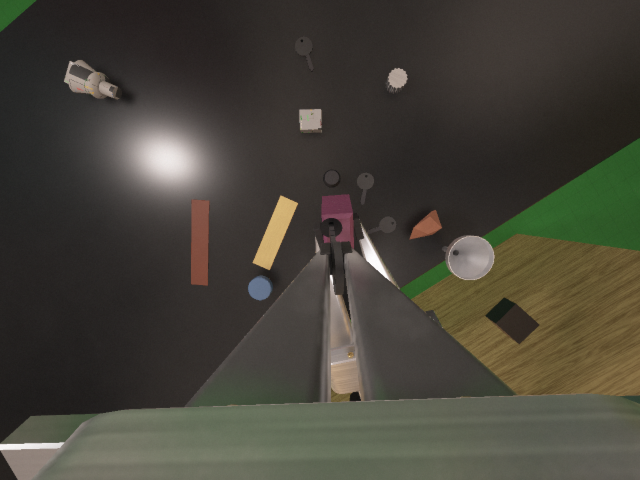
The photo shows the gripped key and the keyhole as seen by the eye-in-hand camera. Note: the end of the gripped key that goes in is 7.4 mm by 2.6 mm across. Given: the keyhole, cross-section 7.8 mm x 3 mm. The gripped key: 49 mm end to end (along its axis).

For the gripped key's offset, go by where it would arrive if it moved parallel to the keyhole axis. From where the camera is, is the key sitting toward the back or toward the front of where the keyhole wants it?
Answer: front
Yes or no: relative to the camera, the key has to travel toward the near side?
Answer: No
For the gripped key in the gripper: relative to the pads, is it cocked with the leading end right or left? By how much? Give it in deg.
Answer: 3° left
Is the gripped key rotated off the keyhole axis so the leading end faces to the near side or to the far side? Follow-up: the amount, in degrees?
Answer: 8° to the near side
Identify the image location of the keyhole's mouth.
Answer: (331, 227)
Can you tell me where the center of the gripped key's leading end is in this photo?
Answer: (330, 226)
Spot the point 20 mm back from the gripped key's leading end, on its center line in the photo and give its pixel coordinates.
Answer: (334, 247)
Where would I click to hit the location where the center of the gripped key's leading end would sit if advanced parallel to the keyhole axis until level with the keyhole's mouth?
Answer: (330, 224)
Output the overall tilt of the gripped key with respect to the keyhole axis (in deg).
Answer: 9
